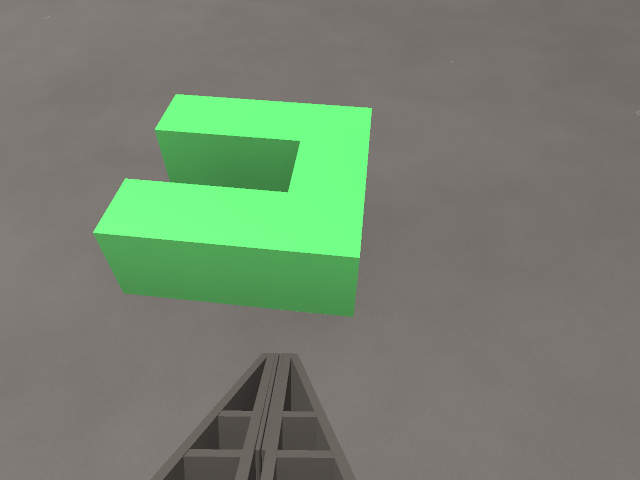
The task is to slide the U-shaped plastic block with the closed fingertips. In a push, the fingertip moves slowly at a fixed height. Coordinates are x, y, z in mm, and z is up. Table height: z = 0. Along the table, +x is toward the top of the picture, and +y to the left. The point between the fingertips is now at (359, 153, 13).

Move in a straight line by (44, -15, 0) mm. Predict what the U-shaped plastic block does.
It slides, and turns counterclockwise by about 15° (seen from above).

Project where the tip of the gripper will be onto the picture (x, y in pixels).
(335, 251)

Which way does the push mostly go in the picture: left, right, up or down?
up

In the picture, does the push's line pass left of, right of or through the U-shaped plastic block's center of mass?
Right of it
